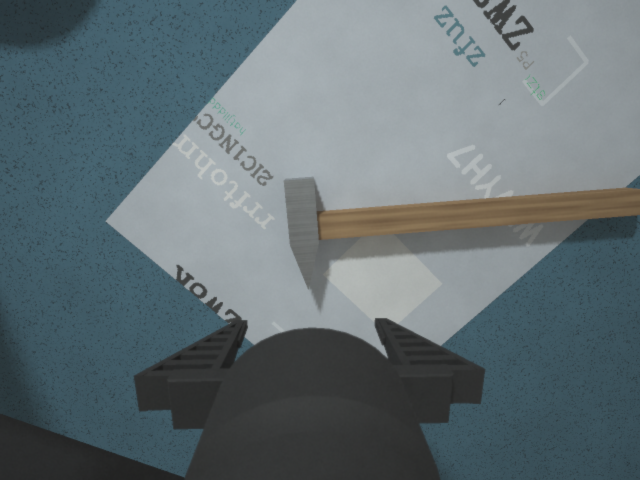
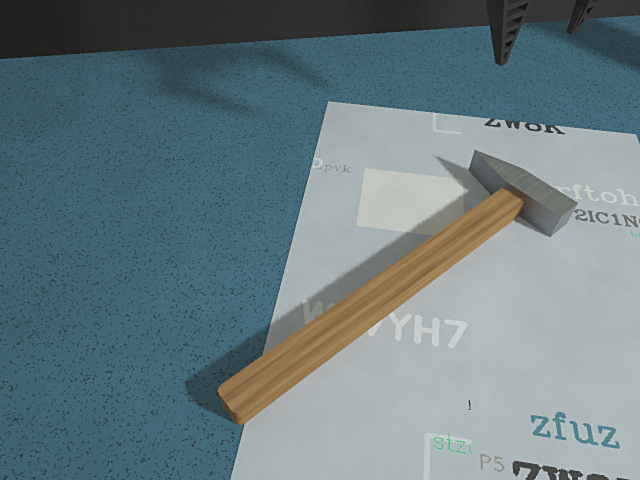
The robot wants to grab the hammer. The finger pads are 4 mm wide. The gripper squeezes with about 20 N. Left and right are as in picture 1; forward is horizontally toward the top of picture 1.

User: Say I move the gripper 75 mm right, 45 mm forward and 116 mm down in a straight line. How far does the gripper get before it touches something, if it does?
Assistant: About 122 mm
